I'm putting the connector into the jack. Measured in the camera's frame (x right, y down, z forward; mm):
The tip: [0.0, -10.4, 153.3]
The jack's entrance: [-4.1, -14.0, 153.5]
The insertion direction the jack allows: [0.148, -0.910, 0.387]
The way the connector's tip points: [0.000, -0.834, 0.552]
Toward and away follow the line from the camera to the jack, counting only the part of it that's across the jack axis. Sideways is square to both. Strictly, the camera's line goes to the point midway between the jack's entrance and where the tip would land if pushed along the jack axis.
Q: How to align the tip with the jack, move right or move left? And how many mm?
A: 4.6 mm left
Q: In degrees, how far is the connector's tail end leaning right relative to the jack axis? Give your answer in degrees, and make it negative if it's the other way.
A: +7
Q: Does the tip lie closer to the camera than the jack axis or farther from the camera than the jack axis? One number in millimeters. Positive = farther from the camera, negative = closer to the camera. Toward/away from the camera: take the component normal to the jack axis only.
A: +0.8
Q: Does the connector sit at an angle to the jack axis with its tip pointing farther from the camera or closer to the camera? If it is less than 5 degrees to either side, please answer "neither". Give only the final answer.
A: farther
